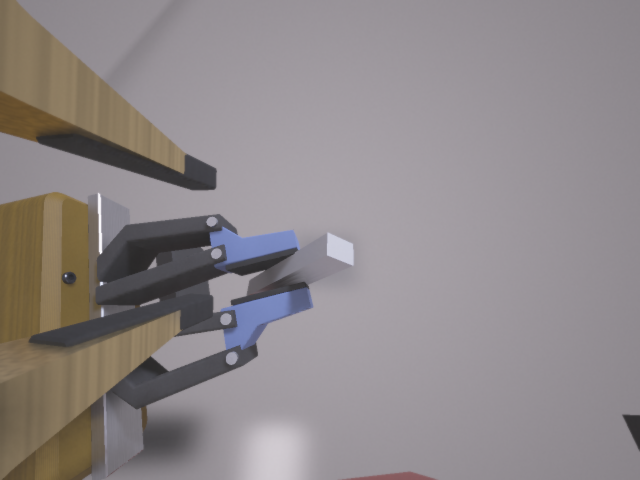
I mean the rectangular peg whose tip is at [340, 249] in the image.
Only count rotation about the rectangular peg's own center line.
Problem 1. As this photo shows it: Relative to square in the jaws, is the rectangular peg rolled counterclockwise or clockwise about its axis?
Clockwise
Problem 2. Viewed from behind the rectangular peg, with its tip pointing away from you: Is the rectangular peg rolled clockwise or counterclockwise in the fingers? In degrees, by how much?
22.1 degrees counterclockwise
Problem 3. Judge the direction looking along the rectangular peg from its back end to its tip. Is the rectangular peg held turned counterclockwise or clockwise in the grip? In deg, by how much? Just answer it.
22.1 degrees counterclockwise
